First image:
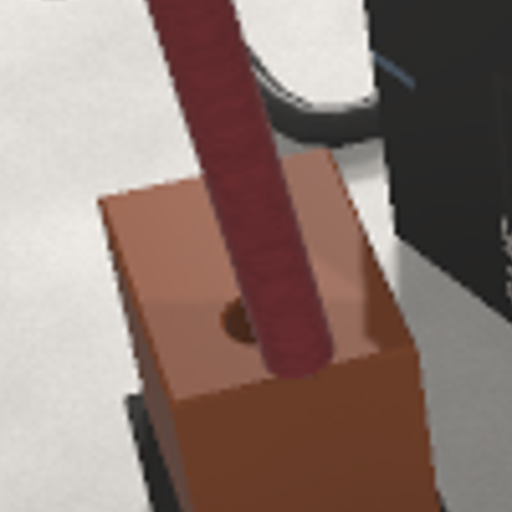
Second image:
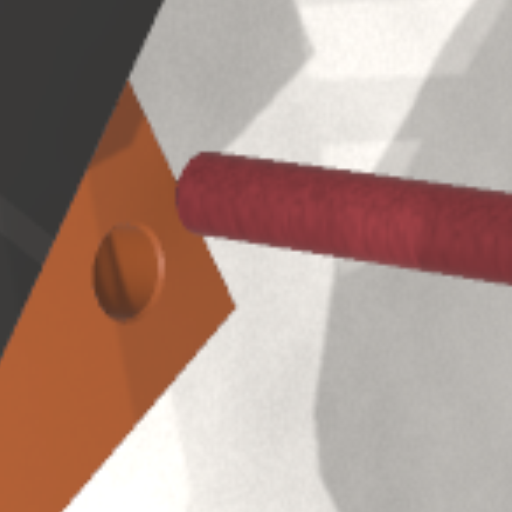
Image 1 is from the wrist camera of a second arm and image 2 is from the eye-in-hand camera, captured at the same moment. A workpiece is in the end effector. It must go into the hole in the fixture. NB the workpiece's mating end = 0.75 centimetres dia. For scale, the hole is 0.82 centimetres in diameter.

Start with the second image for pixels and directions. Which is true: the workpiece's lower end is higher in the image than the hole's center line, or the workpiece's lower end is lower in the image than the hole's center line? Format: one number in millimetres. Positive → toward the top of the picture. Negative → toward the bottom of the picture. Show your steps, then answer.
Tip at x=198, y=192, hole at x=129, y=272
Gap along the axis ≈ 1.9 mm
Pushed straight in, it lands at x=182, y=191
Its miss has a component of 83.5 px toward the top of the picture
Scale that way ≈ 11.3 px/mm
Offset = 83.5 / 11.3 = 7.4 mm
Answer: 7.4
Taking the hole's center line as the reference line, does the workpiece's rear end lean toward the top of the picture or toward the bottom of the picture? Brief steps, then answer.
Tip at x=198, y=192
30 mm back along its center line: x=480, y=234
If it were straight, that would be at x=474, y=203
The difference has a component of 30.7 px toward the bottom of the picture
At about 12.22 px/mm, that's 30.7 / 12.22 = 2.5 mm
Its rear end leans asin(2.5 / 30) = 5° that way, so its tip points toward the top of the picture
Answer: down
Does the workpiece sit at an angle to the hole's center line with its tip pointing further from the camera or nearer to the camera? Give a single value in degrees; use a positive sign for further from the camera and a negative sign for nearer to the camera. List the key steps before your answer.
If it were straight, the workpiece would be seen about 48° from end-on
It's seen about 51° from end-on
Its rear end leans 51 - 48 = 3° further from the camera, so its tip points nearer to the camera
Answer: -3
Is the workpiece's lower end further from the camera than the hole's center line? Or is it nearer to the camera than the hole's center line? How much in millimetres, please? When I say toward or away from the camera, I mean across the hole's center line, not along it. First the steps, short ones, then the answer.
The second image: tip at x=198, y=192, hole at x=129, y=272
The first image: tip at x=300, y=357, hole at x=263, y=317
Let g be the gap along the axis, d the offset away from the second image's camera, and s the offset downward in the second image
s ≈ -7.4 mm
In the second image it looks 5.5 mm out along the axis: 0.73 g + 0.69 d + 0.02 s = 5.5
In the first image it looks -4.5 mm out along the axis: 0.77 g - 0.54 d + 0.35 s = -4.5
Solving: g = 1.9 mm, d = 6.2 mm
Answer: further, 6.2 mm
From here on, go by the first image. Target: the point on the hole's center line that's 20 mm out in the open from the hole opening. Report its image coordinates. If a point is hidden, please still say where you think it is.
x=234, y=162
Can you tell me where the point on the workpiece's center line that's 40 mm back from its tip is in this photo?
x=199, y=30
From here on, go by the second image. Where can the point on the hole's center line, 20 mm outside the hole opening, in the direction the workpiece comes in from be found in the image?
x=308, y=284
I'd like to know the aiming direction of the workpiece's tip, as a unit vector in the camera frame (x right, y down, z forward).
[-0.86, -0.10, 0.50]
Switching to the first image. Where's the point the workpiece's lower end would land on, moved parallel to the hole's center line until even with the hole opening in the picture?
x=302, y=371
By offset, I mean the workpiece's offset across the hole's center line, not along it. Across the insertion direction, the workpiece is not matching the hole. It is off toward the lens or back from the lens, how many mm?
Toward the lens, 9.2 mm.
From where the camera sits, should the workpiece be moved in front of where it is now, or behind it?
behind
